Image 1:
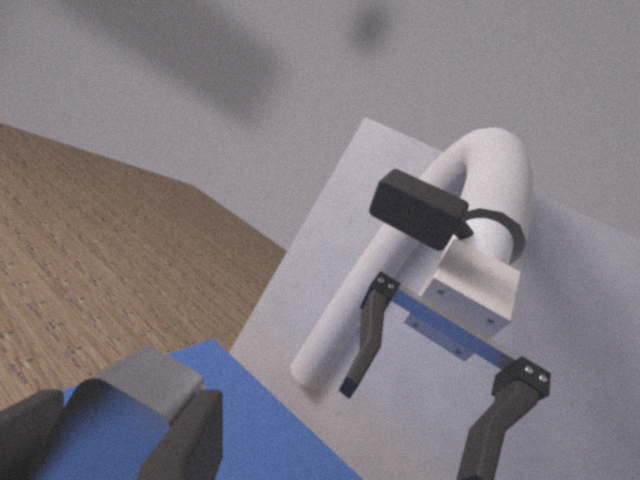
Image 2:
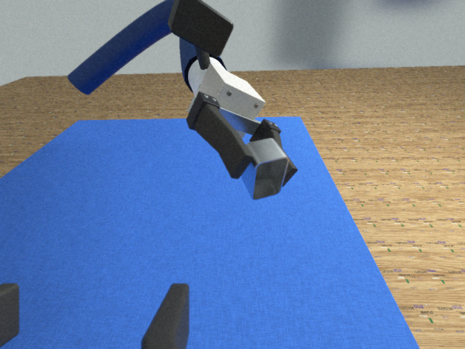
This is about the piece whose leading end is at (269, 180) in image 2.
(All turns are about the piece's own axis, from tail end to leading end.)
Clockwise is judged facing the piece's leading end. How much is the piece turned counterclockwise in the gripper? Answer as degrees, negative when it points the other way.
31
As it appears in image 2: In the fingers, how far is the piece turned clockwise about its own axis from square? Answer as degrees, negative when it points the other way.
-31
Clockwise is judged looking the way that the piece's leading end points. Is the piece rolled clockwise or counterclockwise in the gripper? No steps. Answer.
Clockwise
